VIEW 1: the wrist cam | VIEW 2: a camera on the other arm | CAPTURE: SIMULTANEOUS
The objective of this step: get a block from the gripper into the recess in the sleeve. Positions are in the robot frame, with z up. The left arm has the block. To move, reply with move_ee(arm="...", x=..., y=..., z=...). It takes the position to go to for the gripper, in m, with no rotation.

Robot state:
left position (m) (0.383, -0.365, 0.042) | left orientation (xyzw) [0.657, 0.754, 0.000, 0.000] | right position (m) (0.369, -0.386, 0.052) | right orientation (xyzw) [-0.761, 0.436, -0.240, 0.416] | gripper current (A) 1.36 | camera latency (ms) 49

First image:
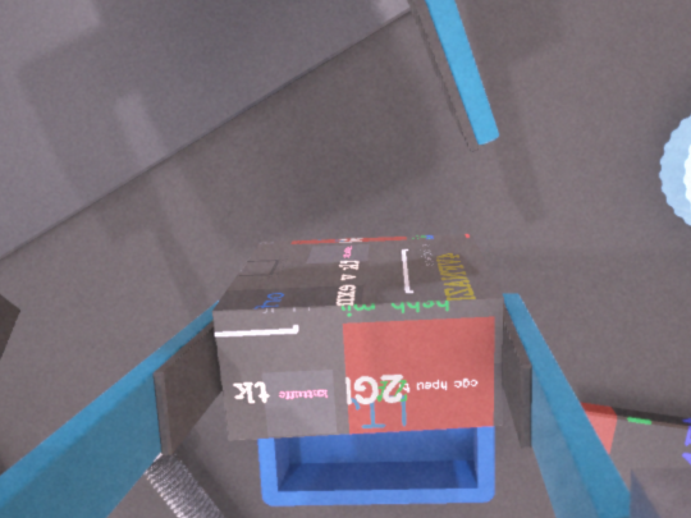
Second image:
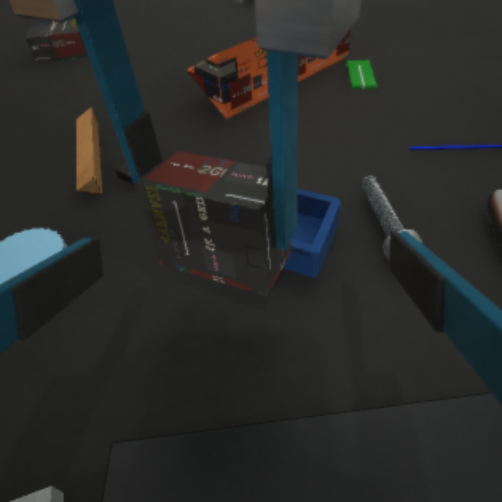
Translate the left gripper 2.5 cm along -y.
move_ee(arm="left", x=0.383, y=-0.390, z=0.042)

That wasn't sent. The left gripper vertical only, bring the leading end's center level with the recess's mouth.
move_ee(arm="left", x=0.383, y=-0.365, z=0.033)
